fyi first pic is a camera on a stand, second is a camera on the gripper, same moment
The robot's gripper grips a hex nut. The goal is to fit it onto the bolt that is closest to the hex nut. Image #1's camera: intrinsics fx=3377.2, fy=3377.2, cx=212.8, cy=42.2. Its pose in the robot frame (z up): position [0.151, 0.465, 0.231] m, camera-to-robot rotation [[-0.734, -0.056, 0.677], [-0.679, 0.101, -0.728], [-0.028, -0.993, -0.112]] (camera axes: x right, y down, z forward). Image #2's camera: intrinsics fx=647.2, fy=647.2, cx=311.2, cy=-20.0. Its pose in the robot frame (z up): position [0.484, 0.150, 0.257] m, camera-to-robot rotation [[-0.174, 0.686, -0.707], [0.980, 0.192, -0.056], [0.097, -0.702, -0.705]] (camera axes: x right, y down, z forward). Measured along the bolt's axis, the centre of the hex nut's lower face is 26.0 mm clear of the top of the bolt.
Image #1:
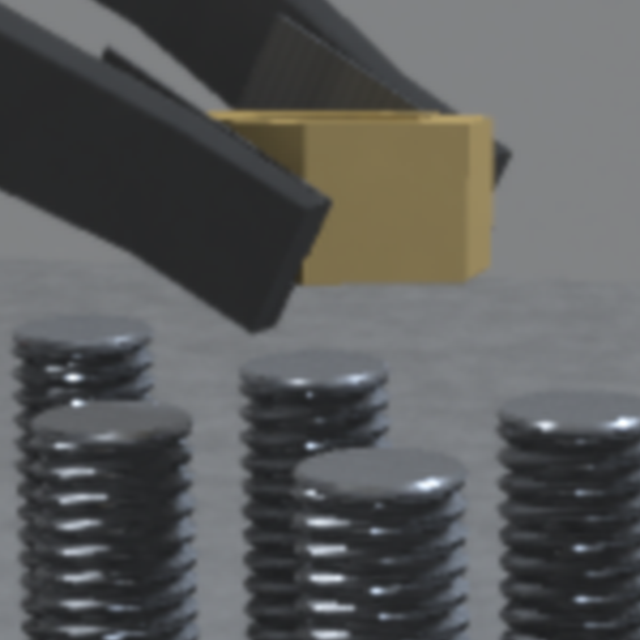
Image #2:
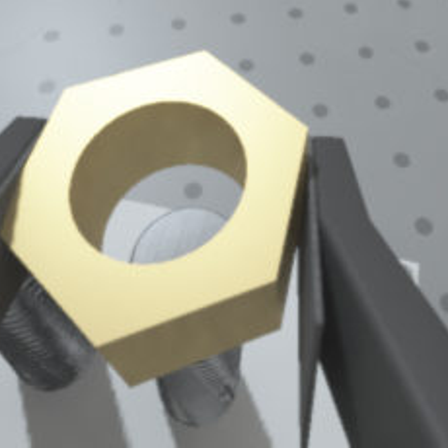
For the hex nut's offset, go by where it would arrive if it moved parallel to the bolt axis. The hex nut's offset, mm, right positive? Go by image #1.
-5.2 mm

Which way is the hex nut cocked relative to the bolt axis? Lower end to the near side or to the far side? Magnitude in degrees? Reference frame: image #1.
5° to the near side

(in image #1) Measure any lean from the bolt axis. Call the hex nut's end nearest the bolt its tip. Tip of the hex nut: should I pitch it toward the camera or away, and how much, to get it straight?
Away, 5°

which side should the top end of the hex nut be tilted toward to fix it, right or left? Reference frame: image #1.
left

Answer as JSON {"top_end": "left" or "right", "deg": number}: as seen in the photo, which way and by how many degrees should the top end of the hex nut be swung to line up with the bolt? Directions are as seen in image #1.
{"top_end": "left", "deg": 2}

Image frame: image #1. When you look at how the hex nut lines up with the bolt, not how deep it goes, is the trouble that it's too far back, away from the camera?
Yes

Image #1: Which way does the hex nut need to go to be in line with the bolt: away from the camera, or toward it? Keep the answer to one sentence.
It needs to go toward the camera.
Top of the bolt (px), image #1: (379, 465)
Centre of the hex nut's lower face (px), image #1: (335, 270)
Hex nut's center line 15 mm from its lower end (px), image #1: (337, 157)
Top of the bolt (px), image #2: (188, 260)
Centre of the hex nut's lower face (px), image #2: (180, 234)
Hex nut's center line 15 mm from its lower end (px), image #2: (165, 192)
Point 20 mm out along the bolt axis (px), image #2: (184, 216)
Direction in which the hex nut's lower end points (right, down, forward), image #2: [0.00, 0.70, 0.72]
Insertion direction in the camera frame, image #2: [-0.10, 0.70, 0.71]
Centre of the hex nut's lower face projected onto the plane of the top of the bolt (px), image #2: (186, 292)
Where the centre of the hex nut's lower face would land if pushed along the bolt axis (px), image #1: (340, 461)

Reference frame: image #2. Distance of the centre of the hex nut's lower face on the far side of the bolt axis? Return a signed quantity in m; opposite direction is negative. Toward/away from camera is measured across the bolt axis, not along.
-0.0058
